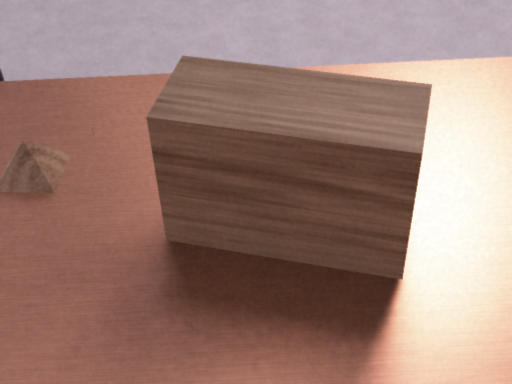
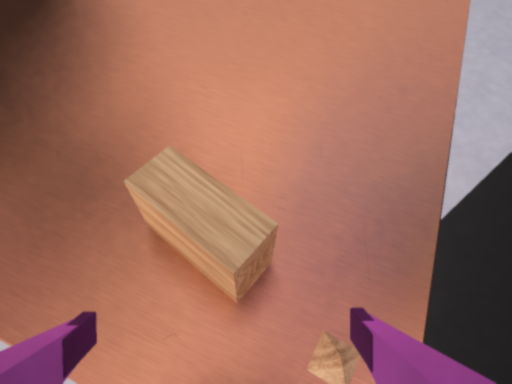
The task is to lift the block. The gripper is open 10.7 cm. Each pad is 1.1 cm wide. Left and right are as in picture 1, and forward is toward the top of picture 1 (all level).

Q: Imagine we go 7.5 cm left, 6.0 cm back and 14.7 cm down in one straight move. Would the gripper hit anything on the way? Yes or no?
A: No
